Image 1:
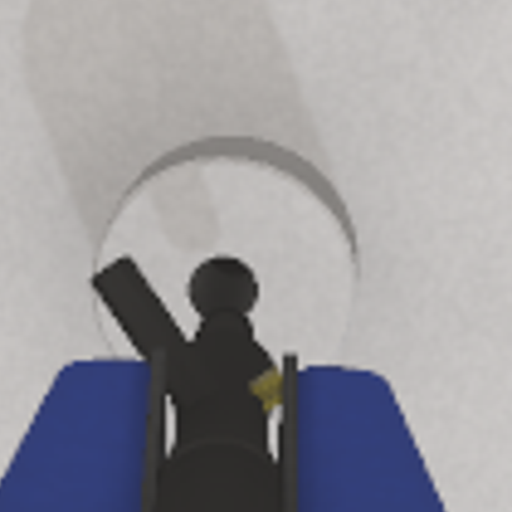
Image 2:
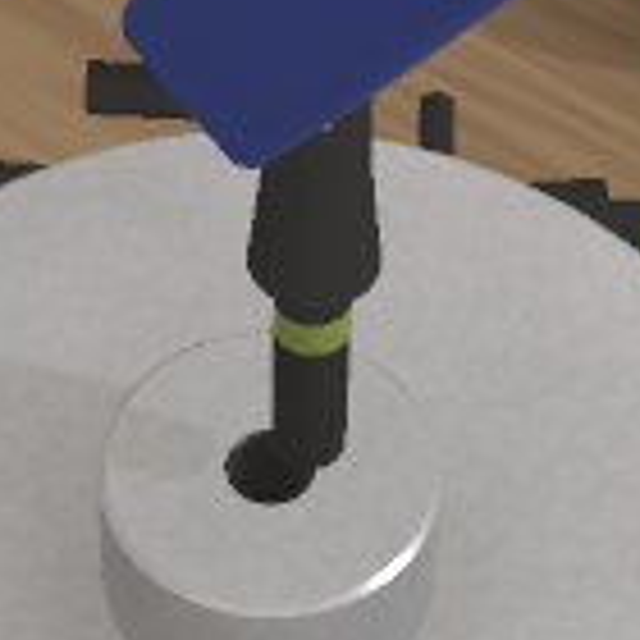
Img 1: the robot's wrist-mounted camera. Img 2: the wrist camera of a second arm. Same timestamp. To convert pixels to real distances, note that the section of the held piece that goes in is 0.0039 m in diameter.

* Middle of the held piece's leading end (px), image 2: (308, 442)
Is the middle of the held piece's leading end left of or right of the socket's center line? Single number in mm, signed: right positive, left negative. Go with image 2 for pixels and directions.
2
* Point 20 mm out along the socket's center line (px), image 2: (275, 236)
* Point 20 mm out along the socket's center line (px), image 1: (200, 367)
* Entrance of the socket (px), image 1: (223, 290)
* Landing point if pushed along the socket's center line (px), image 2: (306, 483)
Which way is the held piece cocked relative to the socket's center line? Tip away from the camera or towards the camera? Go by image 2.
Towards
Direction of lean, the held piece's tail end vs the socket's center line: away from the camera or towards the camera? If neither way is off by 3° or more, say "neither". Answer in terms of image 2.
Away
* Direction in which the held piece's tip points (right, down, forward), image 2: [-0.02, 0.59, 0.81]
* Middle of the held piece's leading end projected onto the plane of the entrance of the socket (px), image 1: (228, 320)
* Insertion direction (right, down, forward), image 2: [-0.02, 0.53, 0.85]
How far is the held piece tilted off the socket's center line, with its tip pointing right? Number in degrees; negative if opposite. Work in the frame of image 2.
0
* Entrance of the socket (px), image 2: (270, 467)
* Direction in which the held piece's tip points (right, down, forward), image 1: [0.00, -0.10, 1.00]
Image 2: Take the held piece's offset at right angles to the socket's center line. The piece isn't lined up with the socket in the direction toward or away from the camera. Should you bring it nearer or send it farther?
Farther
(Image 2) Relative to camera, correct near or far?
Far
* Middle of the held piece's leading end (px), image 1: (225, 334)
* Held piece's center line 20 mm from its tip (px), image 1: (222, 407)
